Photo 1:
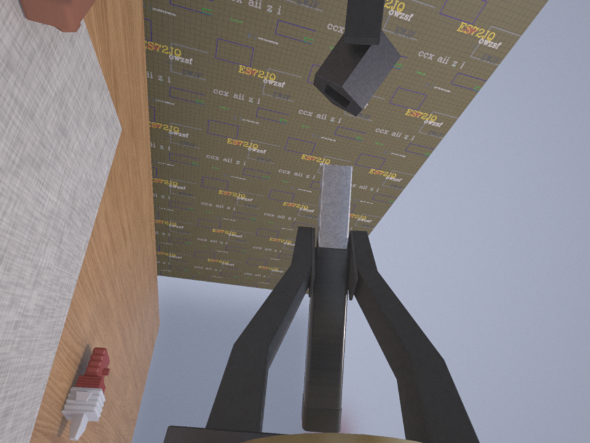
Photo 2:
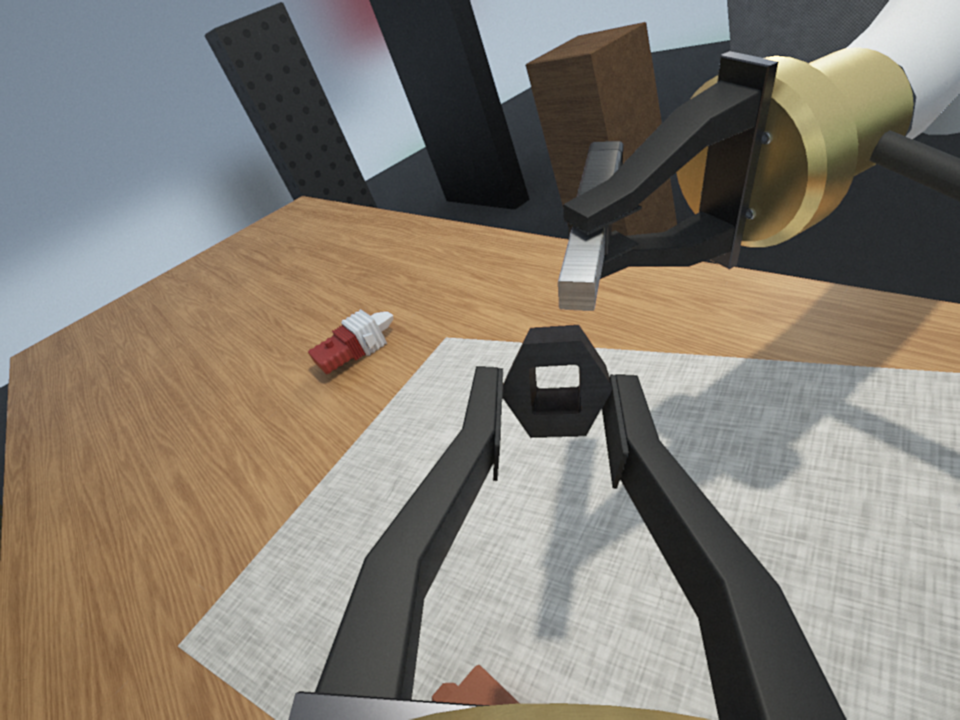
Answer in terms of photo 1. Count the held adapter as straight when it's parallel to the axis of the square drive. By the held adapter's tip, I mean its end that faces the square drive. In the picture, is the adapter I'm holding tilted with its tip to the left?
Yes

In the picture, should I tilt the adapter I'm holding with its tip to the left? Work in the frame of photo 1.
No

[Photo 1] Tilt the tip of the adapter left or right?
Right

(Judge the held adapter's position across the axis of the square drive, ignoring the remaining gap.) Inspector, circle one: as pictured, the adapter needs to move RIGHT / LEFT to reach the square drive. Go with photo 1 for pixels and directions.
Right

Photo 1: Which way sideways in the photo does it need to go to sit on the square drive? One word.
right

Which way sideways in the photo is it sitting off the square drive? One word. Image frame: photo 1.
left

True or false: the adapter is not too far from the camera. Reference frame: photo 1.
False

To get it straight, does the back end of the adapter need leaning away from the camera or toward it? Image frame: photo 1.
Away from the camera

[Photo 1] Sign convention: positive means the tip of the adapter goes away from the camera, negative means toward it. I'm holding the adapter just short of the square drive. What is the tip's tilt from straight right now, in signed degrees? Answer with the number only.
5

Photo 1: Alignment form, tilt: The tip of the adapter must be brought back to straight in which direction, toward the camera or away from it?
The tip must be brought back 5° toward the camera.
